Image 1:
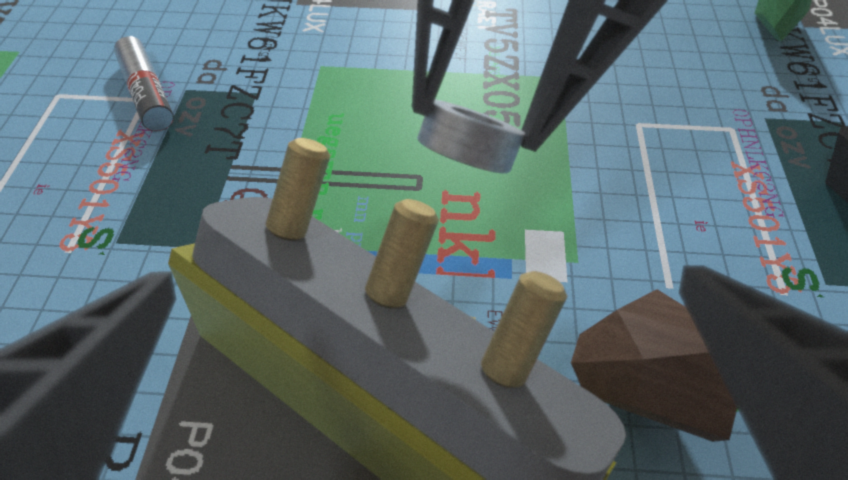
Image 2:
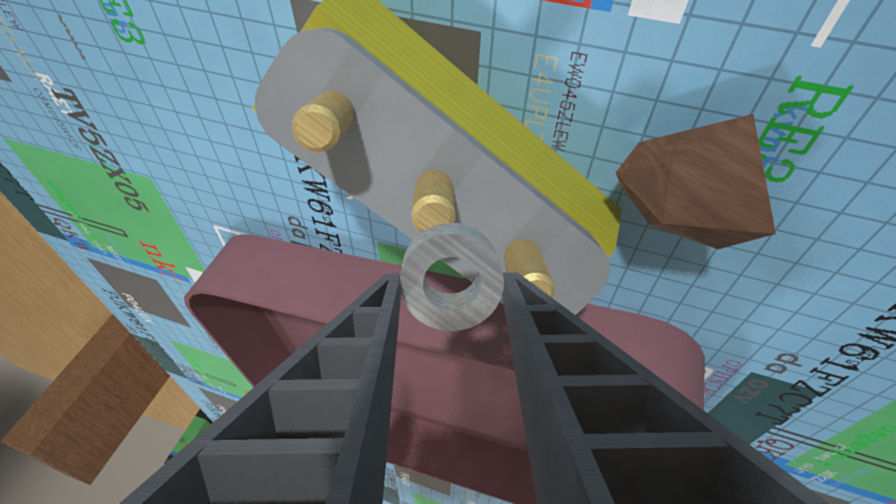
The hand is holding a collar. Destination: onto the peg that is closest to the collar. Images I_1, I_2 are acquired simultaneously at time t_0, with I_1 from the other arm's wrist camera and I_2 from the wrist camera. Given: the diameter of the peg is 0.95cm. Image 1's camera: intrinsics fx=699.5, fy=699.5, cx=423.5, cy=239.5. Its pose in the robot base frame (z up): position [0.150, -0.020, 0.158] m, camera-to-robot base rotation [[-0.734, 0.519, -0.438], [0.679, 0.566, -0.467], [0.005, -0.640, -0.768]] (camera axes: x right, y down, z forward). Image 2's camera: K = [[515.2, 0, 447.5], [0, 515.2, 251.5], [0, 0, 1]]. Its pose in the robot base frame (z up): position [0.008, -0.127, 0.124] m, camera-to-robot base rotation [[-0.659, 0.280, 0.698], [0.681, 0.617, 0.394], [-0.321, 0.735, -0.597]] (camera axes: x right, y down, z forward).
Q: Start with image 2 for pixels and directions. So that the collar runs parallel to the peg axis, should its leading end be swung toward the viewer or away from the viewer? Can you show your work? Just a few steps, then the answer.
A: If it were straight, the collar would be seen about 27° from end-on
It's seen about 21° from end-on
Its back end leans 27 - 21 = 6° toward the viewer, so its leading end points away from the viewer
Final answer: toward

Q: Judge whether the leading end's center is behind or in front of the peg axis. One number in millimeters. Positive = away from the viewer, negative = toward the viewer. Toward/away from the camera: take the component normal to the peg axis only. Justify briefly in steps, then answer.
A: Image 2: leading end at (450, 268), peg at (433, 218)
Image 1: leading end at (463, 155), peg at (418, 207)
Let g be the gap along the axis, d the offset away from image 2's camera, and s the offset to the right in image 2
s ≈ 3.4 mm
In image 2 it looks 9.8 mm out along the axis: 0.36 g + 0.93 d - 0.04 s = 9.8
In image 1 it looks 12.2 mm out along the axis: 0.94 g - 0.33 d + 0.08 s = 12.2
Solving: g = 14.5 mm, d = 5.1 mm
Final answer: 5.1
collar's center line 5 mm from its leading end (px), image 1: (472, 130)
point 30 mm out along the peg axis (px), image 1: (472, 64)
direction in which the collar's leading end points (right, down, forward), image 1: [-0.32, 0.90, 0.29]
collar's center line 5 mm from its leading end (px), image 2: (451, 278)
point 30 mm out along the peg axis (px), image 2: (432, 284)
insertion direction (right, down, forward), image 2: [-0.02, -0.42, 0.91]
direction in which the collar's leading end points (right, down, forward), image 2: [-0.02, -0.33, 0.94]
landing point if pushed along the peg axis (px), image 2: (449, 239)
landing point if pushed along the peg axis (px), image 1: (437, 222)

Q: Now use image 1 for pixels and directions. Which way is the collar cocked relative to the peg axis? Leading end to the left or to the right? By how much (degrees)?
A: right, 1°
